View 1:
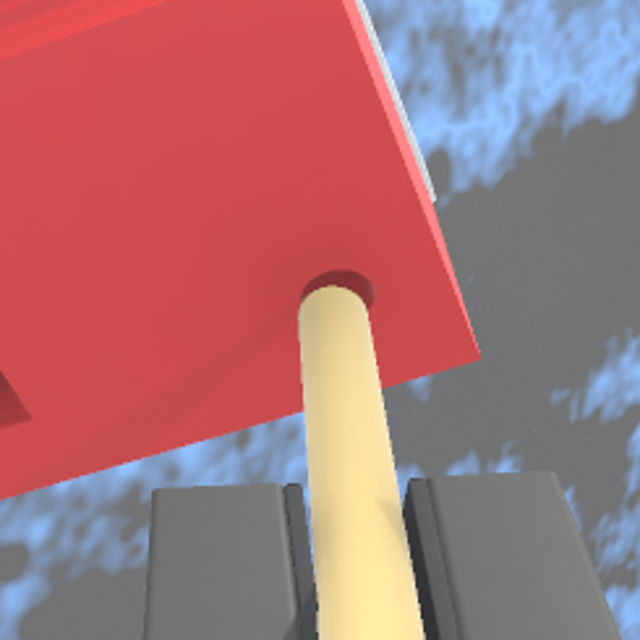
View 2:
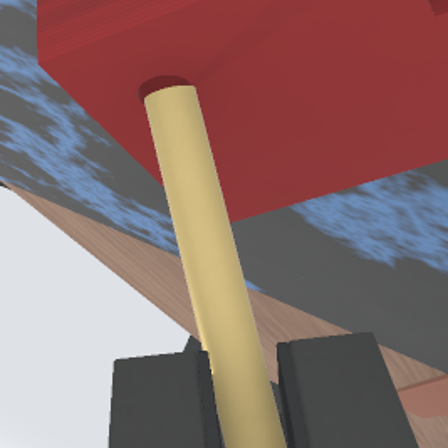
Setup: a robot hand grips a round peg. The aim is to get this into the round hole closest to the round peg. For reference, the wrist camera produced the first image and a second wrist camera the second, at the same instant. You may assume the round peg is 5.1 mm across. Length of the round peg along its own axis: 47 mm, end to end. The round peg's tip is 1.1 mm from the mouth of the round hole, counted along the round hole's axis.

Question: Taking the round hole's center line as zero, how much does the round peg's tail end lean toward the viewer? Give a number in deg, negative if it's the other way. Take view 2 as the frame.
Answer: -21

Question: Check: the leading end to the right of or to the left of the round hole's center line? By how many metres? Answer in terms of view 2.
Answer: Right, 0.0004 m

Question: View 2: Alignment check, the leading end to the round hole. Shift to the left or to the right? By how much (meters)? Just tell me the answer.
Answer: Left, 0.0004 m

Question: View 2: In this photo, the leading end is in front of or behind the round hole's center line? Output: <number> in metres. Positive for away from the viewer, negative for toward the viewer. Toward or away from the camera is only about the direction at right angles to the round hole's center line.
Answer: -0.0011

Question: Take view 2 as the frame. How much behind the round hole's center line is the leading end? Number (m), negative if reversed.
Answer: -0.0011

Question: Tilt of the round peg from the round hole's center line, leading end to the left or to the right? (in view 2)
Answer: Left

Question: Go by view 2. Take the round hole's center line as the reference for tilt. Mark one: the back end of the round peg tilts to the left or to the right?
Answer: right
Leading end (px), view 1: (333, 318)
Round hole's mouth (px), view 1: (337, 297)
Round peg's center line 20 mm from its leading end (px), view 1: (349, 459)
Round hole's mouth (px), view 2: (164, 92)
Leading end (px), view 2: (169, 94)
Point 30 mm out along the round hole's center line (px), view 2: (203, 401)
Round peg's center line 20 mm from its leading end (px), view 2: (220, 302)
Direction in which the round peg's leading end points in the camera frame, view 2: [-0.21, -0.92, 0.33]
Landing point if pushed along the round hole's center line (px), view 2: (168, 85)
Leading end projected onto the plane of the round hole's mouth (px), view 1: (330, 308)

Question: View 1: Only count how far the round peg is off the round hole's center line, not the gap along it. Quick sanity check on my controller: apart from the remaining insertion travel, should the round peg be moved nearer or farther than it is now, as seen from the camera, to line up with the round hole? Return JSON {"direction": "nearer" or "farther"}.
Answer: {"direction": "nearer"}

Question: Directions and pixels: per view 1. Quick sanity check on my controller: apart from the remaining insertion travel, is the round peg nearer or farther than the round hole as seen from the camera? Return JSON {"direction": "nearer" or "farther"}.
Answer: {"direction": "farther"}
